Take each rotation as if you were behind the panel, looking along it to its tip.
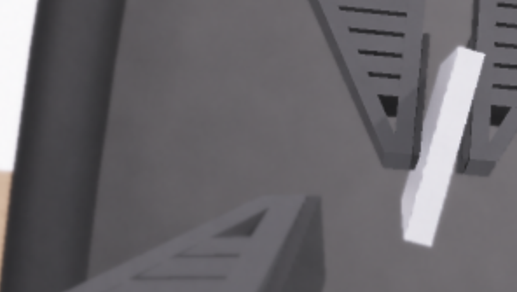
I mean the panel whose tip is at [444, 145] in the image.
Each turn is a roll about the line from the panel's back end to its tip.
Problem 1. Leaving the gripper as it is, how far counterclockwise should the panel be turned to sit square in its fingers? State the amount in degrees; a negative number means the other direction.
-11
